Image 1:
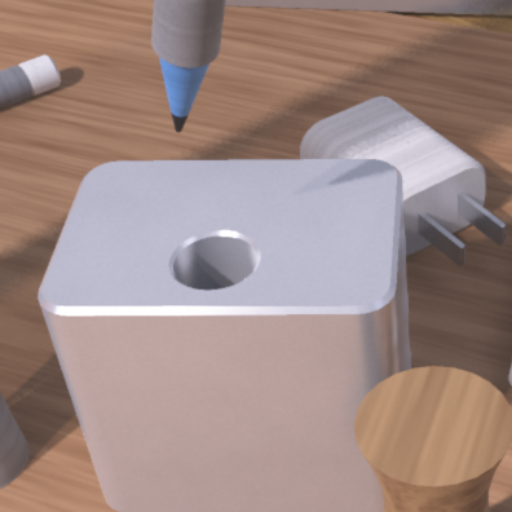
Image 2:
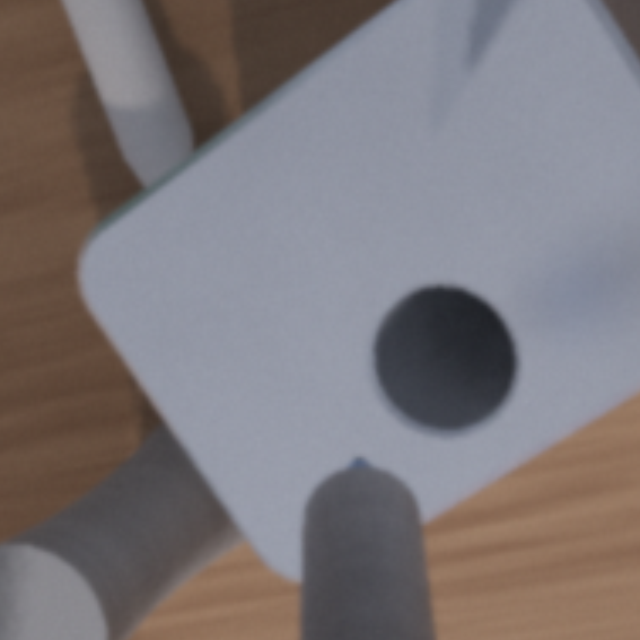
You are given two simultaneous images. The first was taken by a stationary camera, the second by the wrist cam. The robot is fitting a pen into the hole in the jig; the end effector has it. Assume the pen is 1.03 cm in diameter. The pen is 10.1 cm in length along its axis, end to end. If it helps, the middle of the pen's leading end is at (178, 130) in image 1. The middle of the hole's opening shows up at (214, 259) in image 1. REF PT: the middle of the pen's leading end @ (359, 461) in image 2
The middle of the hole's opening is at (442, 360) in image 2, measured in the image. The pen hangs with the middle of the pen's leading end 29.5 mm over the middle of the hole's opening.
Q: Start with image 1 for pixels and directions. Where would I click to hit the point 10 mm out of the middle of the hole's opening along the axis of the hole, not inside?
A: (206, 216)
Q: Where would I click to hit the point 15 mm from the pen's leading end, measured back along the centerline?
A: (184, 61)
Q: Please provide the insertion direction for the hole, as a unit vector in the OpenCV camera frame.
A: [0.03, 0.73, 0.68]
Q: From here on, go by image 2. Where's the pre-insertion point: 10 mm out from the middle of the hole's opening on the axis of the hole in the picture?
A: (415, 384)
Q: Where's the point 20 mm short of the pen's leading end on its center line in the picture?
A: (362, 528)
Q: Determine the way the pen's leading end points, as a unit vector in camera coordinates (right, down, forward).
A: [0.01, -0.38, 0.92]
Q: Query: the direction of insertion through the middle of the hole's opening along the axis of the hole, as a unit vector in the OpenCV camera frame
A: [0.31, -0.37, 0.87]
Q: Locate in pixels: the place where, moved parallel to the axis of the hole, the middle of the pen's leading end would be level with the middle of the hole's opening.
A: (442, 383)
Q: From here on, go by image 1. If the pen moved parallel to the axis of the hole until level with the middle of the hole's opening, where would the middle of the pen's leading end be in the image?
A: (205, 266)
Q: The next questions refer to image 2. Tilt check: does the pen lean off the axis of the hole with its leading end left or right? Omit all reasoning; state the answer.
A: left
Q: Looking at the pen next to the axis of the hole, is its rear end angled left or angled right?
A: right
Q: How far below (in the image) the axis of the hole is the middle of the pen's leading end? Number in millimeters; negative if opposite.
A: 2
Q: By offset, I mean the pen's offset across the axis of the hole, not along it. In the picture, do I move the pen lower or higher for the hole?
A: Move it higher in the picture.
